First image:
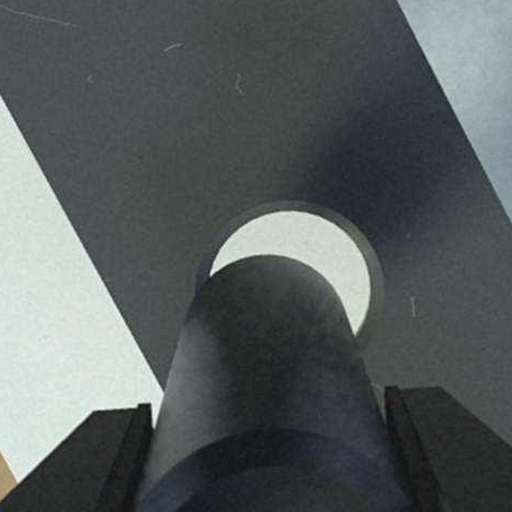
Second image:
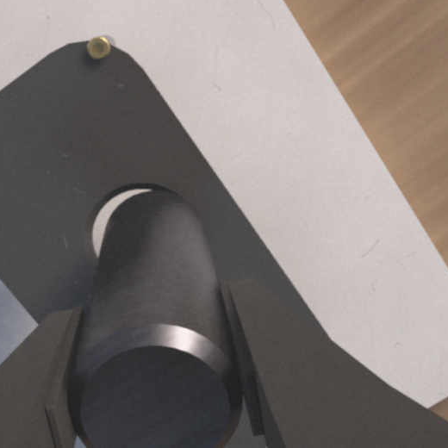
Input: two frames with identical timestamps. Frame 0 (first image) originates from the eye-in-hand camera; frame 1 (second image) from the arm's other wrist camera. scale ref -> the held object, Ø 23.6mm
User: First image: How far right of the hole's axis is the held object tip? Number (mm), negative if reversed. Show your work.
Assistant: Tip at x=266, y=333, hole at x=289, y=294
Gap along the axis ≈ 8.8 mm
Pushed straight in, it lands at x=267, y=315
Its miss has a component of 22.8 px left
Scale that way ≈ 6.58 px/mm
Offset = 22.8 / 6.58 = 3.5 mm
Answer: -3.5
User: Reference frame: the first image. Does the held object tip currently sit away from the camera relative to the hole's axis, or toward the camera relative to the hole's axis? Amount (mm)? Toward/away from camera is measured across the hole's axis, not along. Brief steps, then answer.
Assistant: The first image: tip at x=266, y=333, hole at x=289, y=294
The second image: tip at x=155, y=237, hole at x=142, y=239
Let g be the gap along the axis, d the offset away from the first image's camera, and s the offset to the right in the first image
s ≈ -3.5 mm
In the first image it looks 5.2 mm out along the axis: 0.26 g + 0.96 d + 0.04 s = 5.2
In the second image it looks -0.7 mm out along the axis: 0.32 g - 0.94 d + 0.14 s = -0.7
Solving: g = 8.7 mm, d = 3.2 mm
Answer: 3.2 mm away
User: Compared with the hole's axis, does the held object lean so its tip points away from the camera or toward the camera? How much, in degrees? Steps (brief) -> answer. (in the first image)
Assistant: Tip at x=266, y=333
50 mm back along its center line: x=271, y=488
If it were straight, that would be at x=260, y=501
The difference has a component of 12.5 px toward the camera
At about 10.66 px/mm, that's 12.5 / 10.66 = 1.2 mm
Its tail end leans asin(1.2 / 50) = 1° that way, so its tip points away from the camera
Answer: 1° away
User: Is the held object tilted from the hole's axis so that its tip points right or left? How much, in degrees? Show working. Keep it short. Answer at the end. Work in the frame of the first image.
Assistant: Tip at x=266, y=333
50 mm back along its center line: x=271, y=488
If it were straight, that would be at x=260, y=501
The difference has a component of 10.8 px right
At about 10.96 px/mm, that's 10.8 / 10.96 = 1.0 mm
Its tail end leans asin(1.0 / 50) = 1° that way, so its tip points left
Answer: 1° left
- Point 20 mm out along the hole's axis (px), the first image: x=291, y=335
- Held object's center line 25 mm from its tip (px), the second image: x=155, y=280
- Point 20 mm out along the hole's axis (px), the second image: x=142, y=269
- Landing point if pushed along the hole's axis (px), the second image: x=154, y=225
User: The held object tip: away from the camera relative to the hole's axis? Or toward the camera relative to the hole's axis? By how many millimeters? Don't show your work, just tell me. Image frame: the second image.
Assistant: 3.5 mm toward
